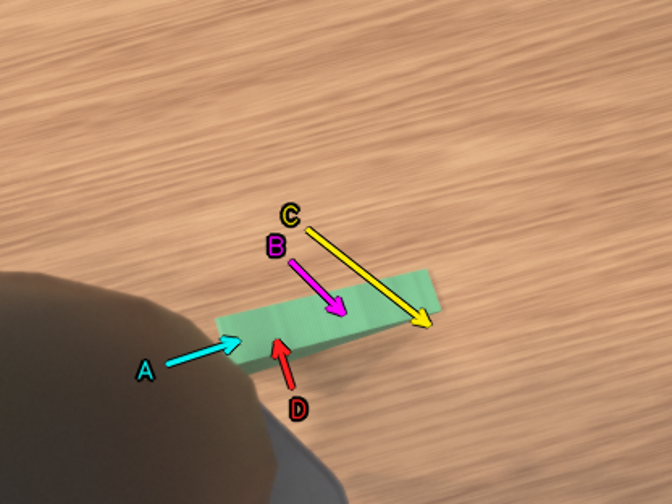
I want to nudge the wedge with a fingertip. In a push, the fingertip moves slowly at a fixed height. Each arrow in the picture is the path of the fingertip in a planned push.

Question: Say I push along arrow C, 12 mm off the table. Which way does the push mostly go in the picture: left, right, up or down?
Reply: right

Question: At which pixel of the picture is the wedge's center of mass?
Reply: (305, 327)

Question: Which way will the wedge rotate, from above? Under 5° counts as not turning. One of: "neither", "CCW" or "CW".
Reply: CW
